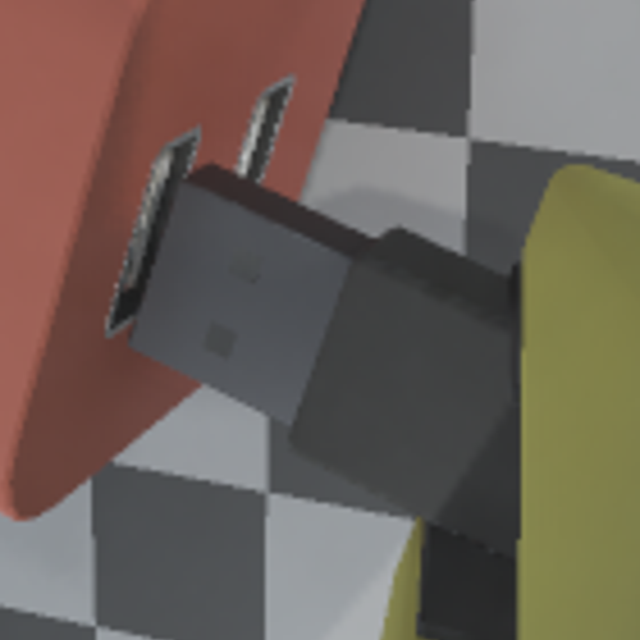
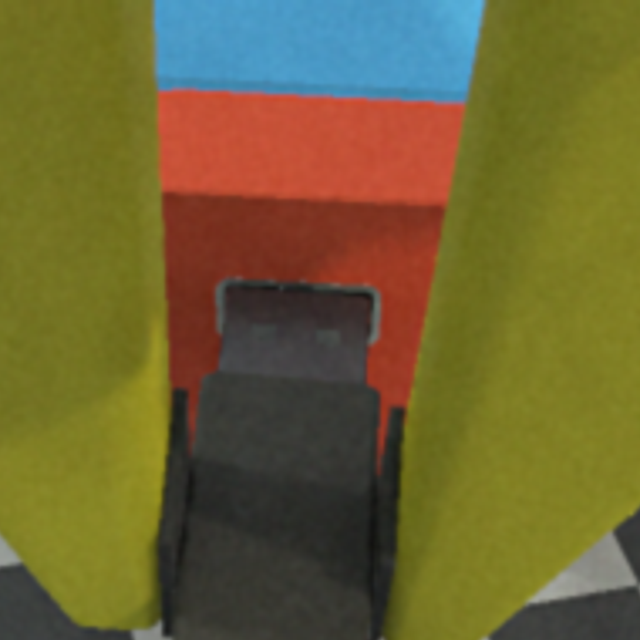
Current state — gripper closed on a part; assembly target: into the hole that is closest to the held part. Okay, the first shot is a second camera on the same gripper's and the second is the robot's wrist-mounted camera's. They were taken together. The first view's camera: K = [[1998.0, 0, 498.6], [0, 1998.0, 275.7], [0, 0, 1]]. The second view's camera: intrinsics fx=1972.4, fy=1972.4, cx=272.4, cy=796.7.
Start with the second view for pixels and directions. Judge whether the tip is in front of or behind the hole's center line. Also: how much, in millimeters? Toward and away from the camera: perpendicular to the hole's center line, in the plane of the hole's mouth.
2 mm in front
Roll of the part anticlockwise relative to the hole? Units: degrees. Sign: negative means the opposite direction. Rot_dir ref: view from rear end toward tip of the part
-2
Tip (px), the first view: [167, 253]
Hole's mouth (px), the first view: [152, 232]
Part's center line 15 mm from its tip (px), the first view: [381, 357]
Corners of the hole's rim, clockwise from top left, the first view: [159, 154], [198, 133], [146, 304], [107, 332]
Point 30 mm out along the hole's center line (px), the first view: [583, 440]
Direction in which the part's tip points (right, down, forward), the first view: [-0.89, -0.42, 0.16]
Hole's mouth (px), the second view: [298, 312]
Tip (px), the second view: [297, 311]
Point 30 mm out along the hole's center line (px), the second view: [276, 568]
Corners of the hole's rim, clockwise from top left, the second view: [223, 283], [374, 291], [371, 340], [224, 332]
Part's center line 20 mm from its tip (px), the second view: [283, 478]
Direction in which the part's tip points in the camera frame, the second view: [0.06, -0.80, 0.60]
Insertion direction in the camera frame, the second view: [0.06, -0.80, 0.60]
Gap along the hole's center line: 2 mm
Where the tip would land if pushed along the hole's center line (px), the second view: [299, 296]
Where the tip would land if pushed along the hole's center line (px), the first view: [140, 240]
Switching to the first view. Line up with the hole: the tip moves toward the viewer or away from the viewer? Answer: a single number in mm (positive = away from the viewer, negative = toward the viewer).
1
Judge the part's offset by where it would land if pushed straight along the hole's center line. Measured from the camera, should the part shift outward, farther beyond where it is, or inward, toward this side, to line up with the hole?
Outward
